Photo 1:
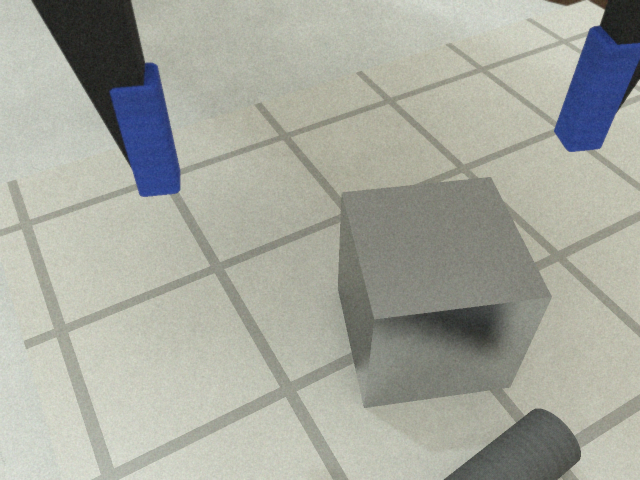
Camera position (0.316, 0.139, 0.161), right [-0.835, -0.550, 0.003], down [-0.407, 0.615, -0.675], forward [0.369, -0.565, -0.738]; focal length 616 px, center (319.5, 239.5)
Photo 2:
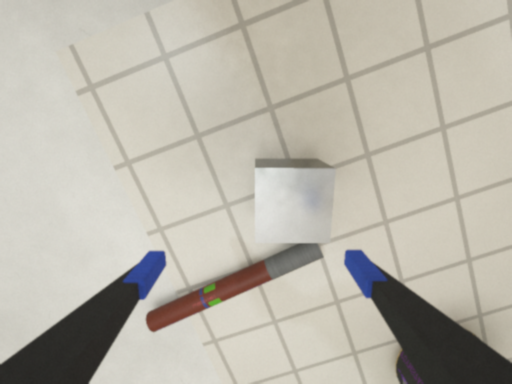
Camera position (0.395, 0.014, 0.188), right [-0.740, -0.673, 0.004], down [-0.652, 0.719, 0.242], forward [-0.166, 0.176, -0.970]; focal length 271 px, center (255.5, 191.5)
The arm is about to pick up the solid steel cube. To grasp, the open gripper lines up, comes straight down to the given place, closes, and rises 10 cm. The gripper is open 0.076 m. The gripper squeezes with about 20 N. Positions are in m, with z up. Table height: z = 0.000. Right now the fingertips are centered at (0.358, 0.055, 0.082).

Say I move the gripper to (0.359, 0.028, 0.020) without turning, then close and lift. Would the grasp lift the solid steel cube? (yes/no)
yes
